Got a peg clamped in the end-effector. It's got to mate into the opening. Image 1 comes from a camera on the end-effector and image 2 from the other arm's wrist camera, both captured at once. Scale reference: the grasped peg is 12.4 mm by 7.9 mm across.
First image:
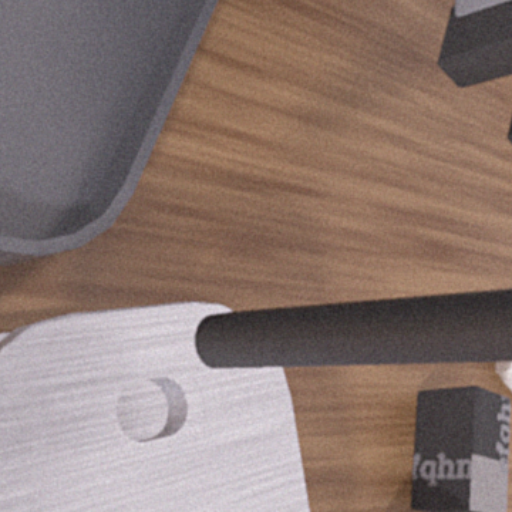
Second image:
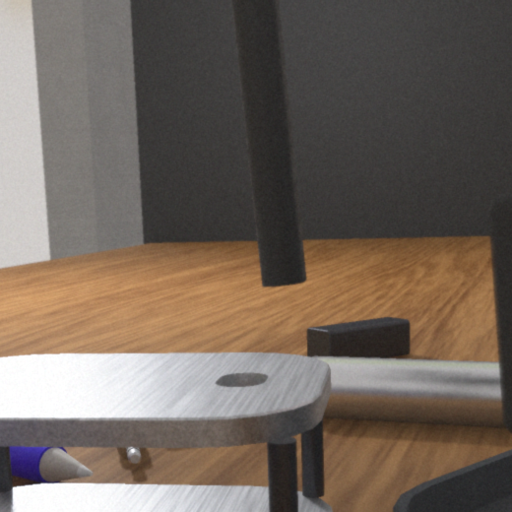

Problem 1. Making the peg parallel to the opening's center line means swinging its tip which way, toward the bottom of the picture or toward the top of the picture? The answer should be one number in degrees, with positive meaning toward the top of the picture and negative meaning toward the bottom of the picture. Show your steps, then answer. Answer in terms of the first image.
Tip at (226, 339)
30 mm back along its center line: (394, 330)
If it were straight, that would be at (391, 312)
The difference has a component of 18.6 px toward the bottom of the picture
At about 8.13 px/mm, that's 18.6 / 8.13 = 2.3 mm
Its rear end leans asin(2.3 / 30) = 4° that way, so its tip points toward the top of the picture
Answer: -4

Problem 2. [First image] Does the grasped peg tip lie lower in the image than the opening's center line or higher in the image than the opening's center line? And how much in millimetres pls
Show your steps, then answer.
Tip at (226, 339), opening at (153, 409)
Gap along the axis ≈ 18.7 mm
Pushed straight in, it lands at (146, 353)
Its miss has a component of 56.5 px toward the top of the picture
Scale that way ≈ 6.33 px/mm
Offset = 56.5 / 6.33 = 8.9 mm
Answer: 8.9 mm higher
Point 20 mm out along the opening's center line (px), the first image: (240, 400)
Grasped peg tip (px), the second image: (284, 282)
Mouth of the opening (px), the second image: (242, 379)
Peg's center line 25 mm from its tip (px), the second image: (270, 147)
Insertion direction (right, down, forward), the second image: [0.04, 0.98, 0.19]
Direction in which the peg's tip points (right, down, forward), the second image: [0.11, 0.98, 0.18]
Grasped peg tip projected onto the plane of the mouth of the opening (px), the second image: (287, 379)

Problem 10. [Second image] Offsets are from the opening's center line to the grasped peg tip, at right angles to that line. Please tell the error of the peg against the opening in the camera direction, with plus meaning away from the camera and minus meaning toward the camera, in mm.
-1.8 mm

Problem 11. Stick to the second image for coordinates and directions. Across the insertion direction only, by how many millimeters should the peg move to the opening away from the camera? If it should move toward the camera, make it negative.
+1.8 mm
